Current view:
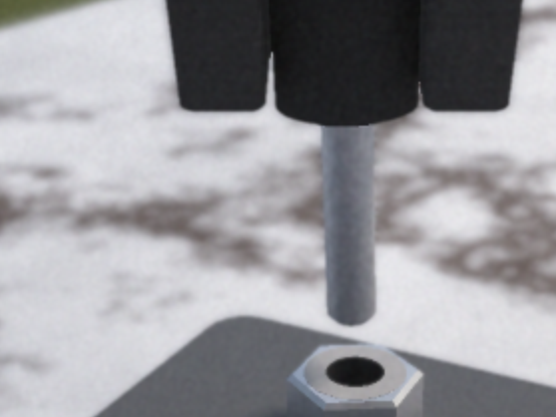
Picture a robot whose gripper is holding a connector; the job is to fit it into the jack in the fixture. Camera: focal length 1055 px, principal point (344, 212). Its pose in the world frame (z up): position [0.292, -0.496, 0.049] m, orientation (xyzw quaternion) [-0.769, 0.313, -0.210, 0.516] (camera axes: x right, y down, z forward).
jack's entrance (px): (355, 371)
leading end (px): (351, 318)
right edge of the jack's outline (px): (384, 372)
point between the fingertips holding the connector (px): (344, 63)
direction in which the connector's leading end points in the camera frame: [0.02, 0.91, 0.41]
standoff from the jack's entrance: 4.5 mm
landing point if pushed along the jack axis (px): (351, 367)

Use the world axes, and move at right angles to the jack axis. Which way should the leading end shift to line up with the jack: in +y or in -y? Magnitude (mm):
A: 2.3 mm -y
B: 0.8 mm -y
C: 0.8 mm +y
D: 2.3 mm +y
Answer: B

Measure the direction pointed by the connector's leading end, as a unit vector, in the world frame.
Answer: [0.04, 0.01, -1.00]

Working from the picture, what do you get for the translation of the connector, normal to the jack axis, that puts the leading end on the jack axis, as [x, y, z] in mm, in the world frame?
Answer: [-0.3, -0.8, 0.0]

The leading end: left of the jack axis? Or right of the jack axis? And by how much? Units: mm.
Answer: 0.3 mm left

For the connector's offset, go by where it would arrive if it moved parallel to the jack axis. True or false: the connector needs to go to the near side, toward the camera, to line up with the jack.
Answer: True

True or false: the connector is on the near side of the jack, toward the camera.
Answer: False

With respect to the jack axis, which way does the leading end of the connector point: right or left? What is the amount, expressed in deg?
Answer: 1 deg right

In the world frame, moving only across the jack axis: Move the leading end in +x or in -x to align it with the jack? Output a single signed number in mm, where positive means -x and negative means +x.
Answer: +0.3

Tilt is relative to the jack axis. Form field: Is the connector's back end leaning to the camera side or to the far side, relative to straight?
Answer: The back end leans 2° to the camera side.

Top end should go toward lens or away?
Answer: away
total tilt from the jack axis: 2 deg
